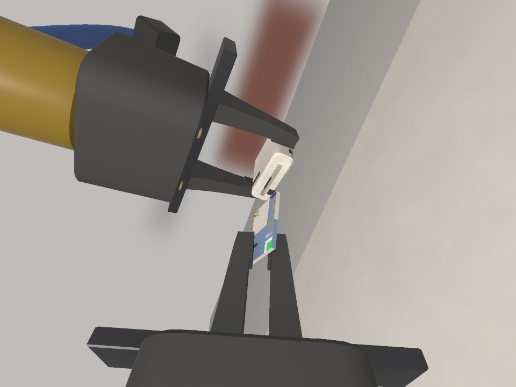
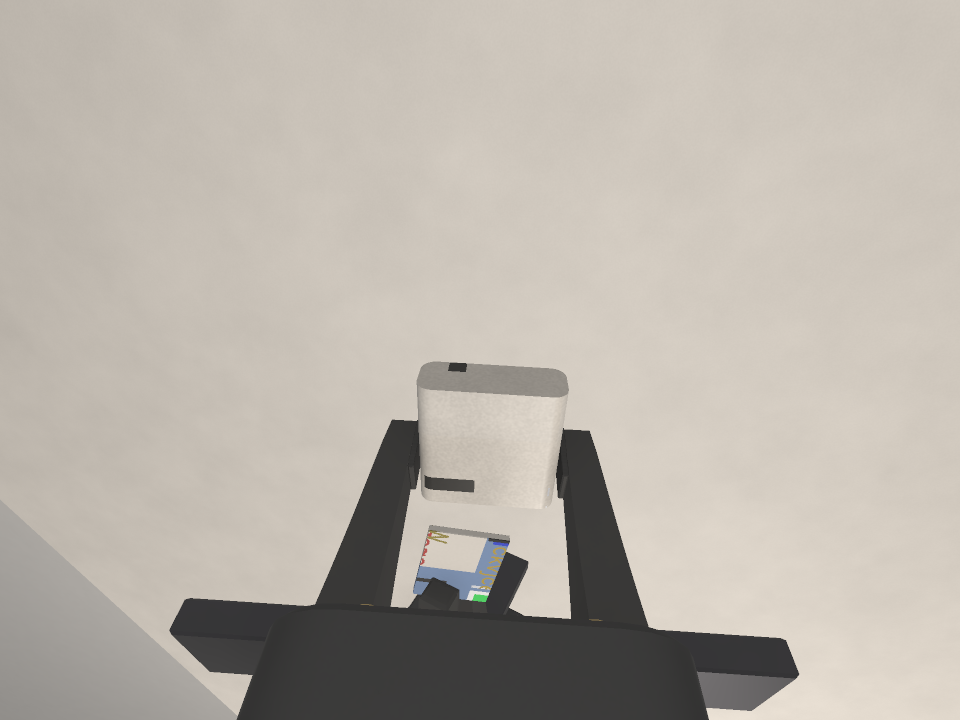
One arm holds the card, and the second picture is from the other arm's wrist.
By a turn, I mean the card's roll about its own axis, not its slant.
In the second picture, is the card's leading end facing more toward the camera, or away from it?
Toward
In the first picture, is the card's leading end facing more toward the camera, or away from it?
Away
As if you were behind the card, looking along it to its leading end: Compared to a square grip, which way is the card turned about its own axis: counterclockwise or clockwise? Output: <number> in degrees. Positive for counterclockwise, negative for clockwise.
-27
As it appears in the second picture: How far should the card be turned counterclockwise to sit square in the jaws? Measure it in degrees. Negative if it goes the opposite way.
-27
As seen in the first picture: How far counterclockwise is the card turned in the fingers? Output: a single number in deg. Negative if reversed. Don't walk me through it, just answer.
-27
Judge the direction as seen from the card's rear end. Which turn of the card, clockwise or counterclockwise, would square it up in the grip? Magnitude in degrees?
27° counterclockwise
